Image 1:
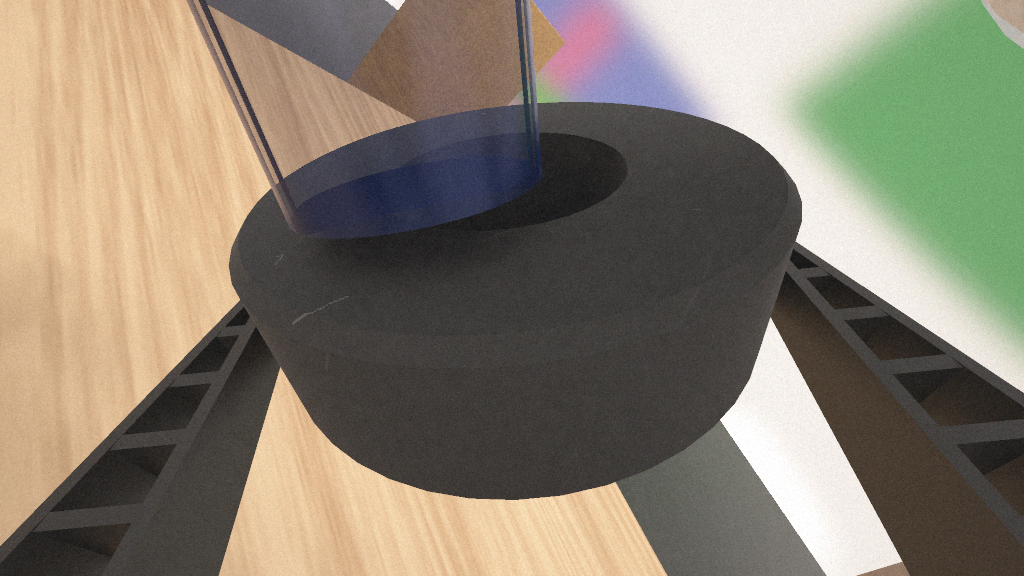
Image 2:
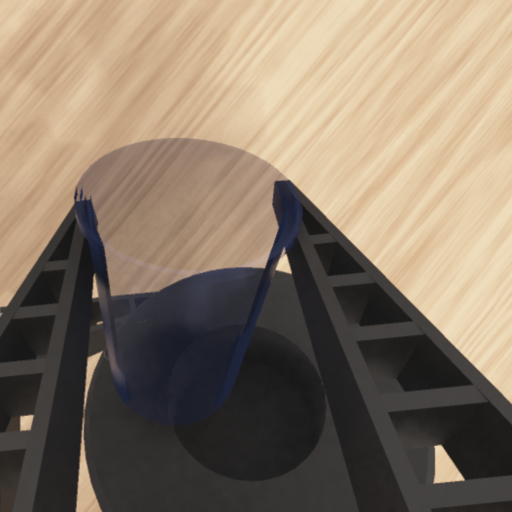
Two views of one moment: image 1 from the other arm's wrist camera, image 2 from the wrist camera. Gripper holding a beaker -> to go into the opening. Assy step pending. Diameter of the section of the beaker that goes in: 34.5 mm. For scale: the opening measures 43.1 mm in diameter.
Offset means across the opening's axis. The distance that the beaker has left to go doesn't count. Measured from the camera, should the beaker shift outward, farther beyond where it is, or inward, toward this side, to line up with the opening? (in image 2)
Inward

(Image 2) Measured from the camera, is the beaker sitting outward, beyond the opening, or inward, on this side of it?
Outward

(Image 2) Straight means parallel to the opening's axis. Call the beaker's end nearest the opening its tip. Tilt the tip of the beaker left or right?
Right

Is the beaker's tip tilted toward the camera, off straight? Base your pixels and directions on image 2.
Yes.

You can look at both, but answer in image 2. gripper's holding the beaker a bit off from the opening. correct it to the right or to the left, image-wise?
to the right

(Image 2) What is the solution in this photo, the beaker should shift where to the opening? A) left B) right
B

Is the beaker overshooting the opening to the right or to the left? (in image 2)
left
